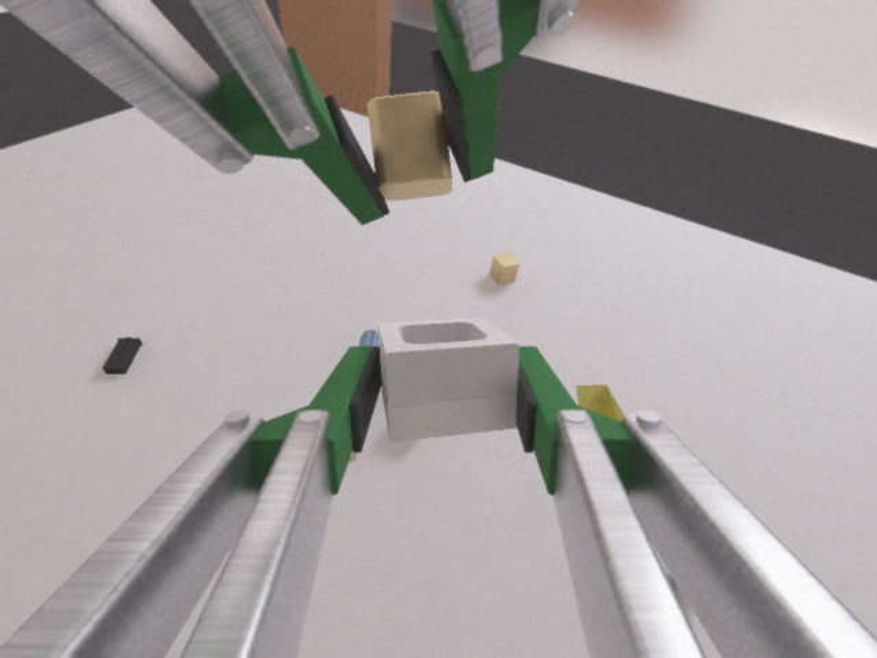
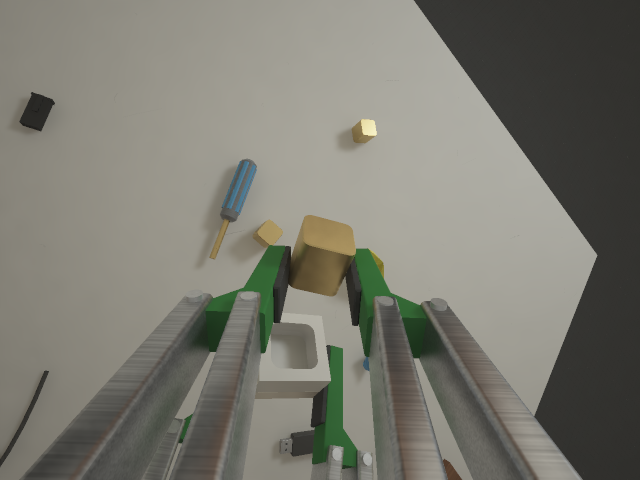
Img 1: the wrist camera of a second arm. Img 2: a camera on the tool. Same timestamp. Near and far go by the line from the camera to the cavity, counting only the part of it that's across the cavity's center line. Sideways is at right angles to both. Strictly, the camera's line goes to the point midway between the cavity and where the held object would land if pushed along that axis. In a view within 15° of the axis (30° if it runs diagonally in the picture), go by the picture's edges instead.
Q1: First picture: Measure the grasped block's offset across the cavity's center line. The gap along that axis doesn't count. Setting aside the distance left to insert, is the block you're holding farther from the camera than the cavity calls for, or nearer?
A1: Farther
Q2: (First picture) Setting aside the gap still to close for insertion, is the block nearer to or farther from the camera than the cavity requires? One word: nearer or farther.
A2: farther
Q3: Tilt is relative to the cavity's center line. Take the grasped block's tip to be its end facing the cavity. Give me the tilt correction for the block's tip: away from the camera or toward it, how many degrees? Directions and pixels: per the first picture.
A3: Away from the camera, 9°
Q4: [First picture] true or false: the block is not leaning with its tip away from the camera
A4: true
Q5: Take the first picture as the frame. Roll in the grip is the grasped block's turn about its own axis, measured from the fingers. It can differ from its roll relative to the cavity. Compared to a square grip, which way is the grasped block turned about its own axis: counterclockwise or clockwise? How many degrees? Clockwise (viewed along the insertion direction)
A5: counterclockwise, 1 deg
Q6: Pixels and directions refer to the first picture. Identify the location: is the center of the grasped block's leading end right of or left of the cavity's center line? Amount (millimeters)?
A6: left, 6.1 mm
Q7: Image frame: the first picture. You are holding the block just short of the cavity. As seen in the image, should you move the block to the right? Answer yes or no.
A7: Yes
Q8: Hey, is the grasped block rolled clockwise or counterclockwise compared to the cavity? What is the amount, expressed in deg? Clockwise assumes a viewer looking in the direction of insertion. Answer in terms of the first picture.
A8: clockwise, 11 deg
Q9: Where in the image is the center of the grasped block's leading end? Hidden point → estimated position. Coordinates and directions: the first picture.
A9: (416, 190)
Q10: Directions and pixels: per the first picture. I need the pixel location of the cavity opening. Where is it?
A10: (441, 332)
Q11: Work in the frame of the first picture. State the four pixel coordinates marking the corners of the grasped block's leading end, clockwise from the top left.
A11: (376, 185), (450, 177), (450, 194), (386, 201)
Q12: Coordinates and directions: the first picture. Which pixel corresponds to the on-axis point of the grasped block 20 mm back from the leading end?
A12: (408, 120)
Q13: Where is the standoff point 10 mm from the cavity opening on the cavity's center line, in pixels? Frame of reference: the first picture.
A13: (440, 297)
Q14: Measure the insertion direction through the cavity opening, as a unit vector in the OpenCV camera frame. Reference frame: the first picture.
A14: [0.02, 0.97, 0.22]
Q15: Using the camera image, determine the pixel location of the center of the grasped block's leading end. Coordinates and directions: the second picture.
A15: (312, 275)
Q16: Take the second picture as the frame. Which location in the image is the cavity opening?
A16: (294, 344)
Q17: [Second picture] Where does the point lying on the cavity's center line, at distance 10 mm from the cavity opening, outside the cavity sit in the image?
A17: (301, 335)
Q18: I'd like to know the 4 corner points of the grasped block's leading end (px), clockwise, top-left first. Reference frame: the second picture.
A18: (291, 255), (334, 265), (336, 297), (287, 287)
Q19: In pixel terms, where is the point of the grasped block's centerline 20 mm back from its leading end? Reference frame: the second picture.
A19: (327, 239)
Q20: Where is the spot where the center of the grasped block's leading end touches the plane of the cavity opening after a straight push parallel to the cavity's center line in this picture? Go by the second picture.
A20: (284, 321)
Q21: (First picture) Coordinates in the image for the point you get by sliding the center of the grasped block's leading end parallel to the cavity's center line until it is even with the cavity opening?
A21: (420, 324)
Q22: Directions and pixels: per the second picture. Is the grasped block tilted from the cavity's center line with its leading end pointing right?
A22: yes
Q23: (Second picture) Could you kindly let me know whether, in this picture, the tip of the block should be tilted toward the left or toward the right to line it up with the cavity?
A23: The tip should be tilted toward the left.
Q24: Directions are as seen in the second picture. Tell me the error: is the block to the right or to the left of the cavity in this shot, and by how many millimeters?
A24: To the left, 10.4 millimeters
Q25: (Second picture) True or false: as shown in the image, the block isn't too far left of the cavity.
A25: False
